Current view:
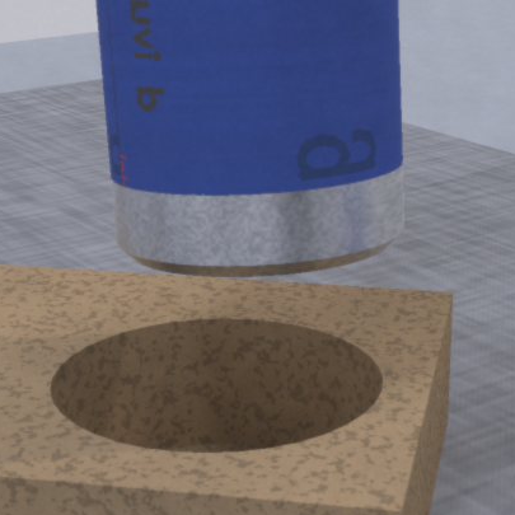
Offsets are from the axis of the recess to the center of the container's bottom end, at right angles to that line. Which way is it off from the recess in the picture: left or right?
Right

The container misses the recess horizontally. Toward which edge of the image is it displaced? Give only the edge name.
right

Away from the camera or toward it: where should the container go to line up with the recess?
Toward it

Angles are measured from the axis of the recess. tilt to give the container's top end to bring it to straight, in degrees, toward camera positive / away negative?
+5°

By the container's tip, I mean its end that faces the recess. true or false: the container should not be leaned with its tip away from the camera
false

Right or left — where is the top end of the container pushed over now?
It is pushed over to the left.

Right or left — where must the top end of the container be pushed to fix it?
It must be pushed to the right.

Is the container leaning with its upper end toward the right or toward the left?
Its upper end is leaning toward the left.
